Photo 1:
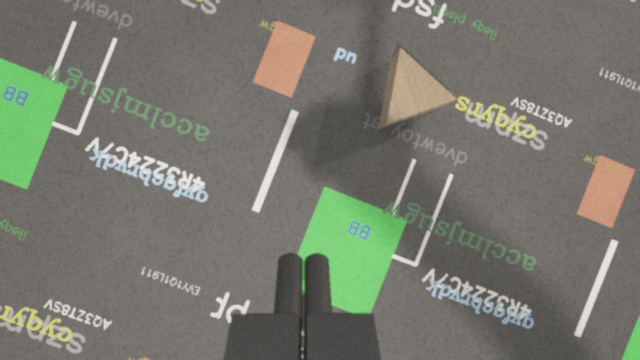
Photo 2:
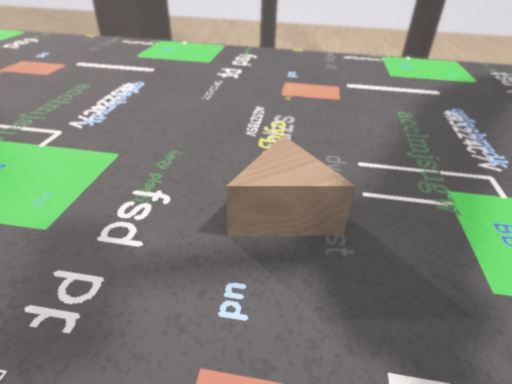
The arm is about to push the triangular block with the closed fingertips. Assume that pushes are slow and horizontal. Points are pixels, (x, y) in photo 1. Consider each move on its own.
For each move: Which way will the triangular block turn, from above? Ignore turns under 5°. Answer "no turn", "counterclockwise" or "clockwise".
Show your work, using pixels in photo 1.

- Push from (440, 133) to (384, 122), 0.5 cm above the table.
Center of mass: (408, 94)
Looking along the push, its line passes 2.3 cm left of the center of mass.
Pushing on the left turns it clockwise.
Answer: clockwise

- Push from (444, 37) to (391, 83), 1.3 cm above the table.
Center of mass: (408, 94)
Looking along the push, its line passes 1.5 cm right of the center of mass.
Pushing on the right turns it counterclockwise.
Answer: counterclockwise

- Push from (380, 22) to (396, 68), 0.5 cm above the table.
Center of mass: (408, 94)
Looking along the push, its line passes 0.1 cm left of the center of mass.
That leaves almost no lever to turn it.
Answer: no turn
